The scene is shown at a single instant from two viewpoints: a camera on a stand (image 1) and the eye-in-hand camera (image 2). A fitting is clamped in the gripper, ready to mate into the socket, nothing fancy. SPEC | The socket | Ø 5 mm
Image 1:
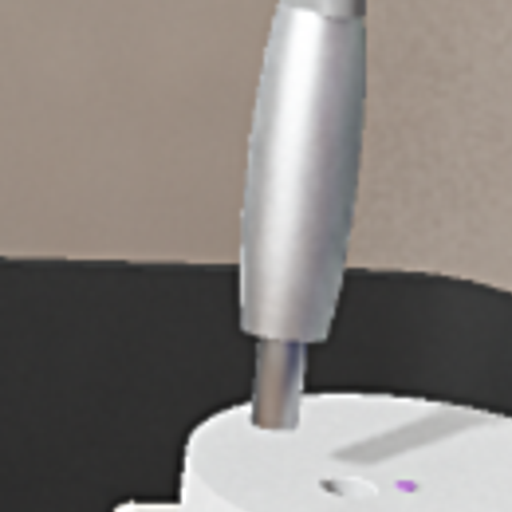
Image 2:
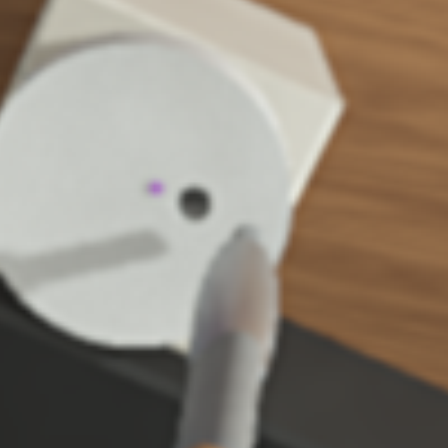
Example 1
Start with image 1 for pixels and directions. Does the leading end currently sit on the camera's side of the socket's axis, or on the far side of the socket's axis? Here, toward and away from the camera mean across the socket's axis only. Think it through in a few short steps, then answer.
Image 1: leading end at [273, 426], socket at [348, 486]
Image 2: leading end at [247, 238], socket at [193, 204]
Let g be the gap along the axis, d the offset away from image 1's camera, and s the offset to the right in image 1
s ≈ -7.4 mm
In image 1 it looks 4.4 mm out along the axis: 0.94 g + 0.34 d = 4.4
In image 2 it looks 7.5 mm across the axis (right is positive): -0.65 d - 0.76 s = 7.5
Solving: g = 5.7 mm, d = -2.9 mm
Answer: camera's side
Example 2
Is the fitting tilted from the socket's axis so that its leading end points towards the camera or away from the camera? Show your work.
If it were straight, the fitting would be seen about 70° from end-on
It's seen about 79° from end-on
Its tail end leans 79 - 70 = 9° away from the camera, so its leading end points towards the camera
Answer: towards
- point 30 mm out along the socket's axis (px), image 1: [391, 169]
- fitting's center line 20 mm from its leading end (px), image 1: [299, 205]
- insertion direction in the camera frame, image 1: [-0.12, 0.87, 0.48]
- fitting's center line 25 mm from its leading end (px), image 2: [233, 322]
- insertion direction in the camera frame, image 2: [0.00, -0.29, 0.96]
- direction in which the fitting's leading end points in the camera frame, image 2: [0.08, -0.40, 0.91]
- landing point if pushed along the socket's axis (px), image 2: [246, 225]
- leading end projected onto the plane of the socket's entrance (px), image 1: [266, 486]
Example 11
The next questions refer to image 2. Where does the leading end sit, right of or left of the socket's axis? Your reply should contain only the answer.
right
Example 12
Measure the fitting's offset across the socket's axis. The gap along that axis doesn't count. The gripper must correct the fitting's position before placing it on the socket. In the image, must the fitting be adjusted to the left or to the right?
To the left
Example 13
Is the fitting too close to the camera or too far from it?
Too far
